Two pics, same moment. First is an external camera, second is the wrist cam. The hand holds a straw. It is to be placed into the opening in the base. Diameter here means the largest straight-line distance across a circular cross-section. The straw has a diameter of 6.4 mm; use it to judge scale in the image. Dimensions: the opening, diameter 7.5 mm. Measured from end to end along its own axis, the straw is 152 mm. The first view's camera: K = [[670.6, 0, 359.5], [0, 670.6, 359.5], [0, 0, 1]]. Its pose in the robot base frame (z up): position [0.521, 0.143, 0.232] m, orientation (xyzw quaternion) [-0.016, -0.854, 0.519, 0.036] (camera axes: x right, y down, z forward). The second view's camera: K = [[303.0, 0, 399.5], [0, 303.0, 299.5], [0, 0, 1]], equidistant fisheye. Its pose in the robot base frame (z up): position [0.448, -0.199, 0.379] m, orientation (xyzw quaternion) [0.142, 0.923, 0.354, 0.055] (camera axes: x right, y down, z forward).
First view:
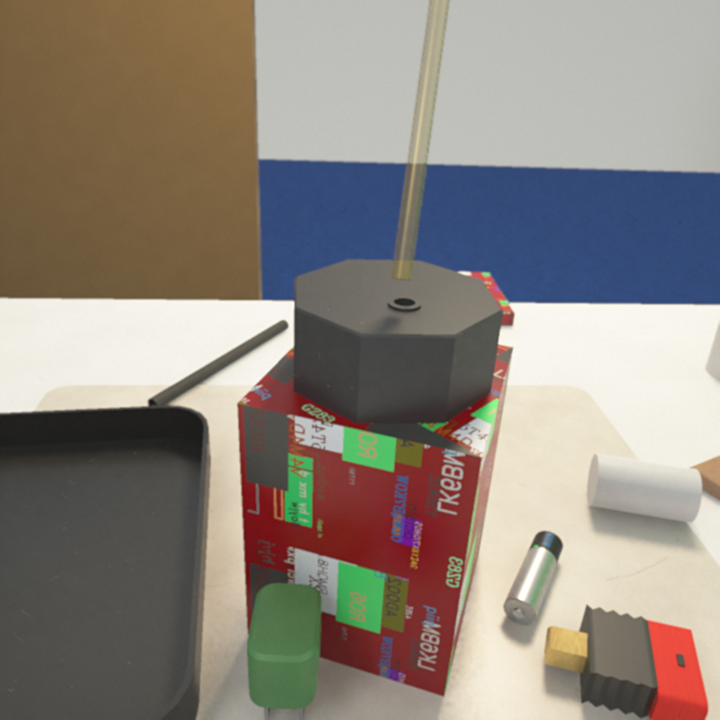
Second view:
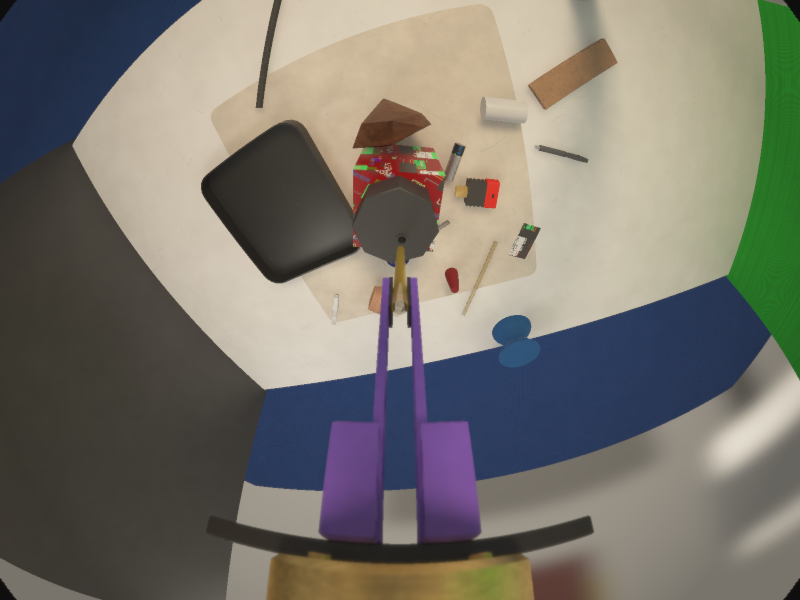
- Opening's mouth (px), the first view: [404, 302]
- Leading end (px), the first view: [401, 279]
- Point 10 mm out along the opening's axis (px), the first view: [406, 274]
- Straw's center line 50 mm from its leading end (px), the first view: [422, 125]
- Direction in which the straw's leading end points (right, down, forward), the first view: [-0.13, 0.99, 0.06]
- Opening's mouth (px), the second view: [401, 239]
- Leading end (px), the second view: [400, 249]
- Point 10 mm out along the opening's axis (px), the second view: [402, 245]
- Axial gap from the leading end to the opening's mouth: 9.5 mm
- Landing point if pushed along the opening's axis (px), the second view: [400, 243]
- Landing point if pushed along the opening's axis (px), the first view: [398, 305]

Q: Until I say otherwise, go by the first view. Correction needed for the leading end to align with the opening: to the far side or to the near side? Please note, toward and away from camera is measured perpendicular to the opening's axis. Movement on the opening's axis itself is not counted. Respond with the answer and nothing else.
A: Far side

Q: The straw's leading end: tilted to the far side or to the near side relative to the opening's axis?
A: Near side

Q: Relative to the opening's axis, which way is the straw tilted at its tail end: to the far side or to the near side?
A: Far side

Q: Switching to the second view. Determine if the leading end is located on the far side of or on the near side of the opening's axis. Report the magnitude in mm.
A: Far side, 4.0 mm

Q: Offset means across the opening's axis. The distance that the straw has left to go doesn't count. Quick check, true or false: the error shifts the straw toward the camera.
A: False
